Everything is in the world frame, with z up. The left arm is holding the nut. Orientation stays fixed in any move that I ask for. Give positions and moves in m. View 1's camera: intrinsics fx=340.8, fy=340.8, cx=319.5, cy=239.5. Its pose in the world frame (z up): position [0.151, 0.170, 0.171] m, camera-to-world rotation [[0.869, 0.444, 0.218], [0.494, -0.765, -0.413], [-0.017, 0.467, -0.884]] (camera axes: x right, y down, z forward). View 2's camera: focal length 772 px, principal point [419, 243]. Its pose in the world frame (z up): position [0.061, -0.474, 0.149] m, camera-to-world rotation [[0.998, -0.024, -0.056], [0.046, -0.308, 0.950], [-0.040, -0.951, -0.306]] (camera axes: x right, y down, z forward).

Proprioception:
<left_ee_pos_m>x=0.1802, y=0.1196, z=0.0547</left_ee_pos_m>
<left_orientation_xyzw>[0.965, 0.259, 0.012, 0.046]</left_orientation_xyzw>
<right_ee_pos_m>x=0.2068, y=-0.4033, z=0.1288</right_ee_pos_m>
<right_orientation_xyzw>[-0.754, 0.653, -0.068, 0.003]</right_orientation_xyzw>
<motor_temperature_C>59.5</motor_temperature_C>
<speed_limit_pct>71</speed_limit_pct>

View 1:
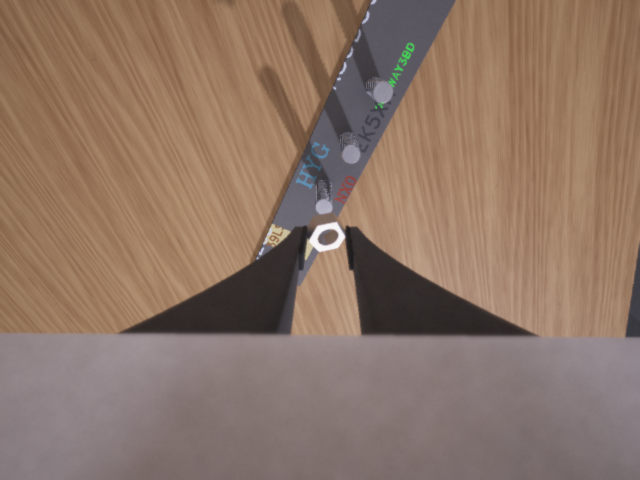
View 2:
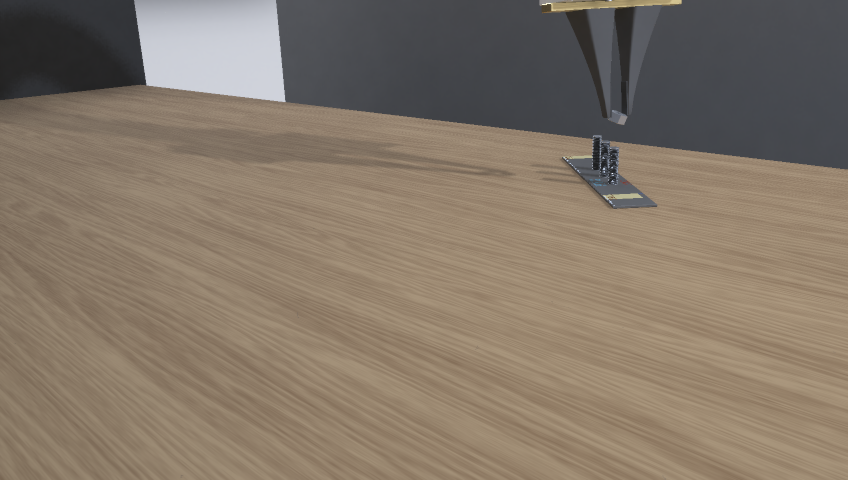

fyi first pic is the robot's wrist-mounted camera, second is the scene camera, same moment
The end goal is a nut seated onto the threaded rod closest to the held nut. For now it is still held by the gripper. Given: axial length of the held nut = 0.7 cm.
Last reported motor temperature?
59.5 C
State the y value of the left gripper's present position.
0.1196
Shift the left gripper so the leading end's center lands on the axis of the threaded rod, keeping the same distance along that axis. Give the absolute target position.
x=0.1803, y=0.1194, z=0.0547
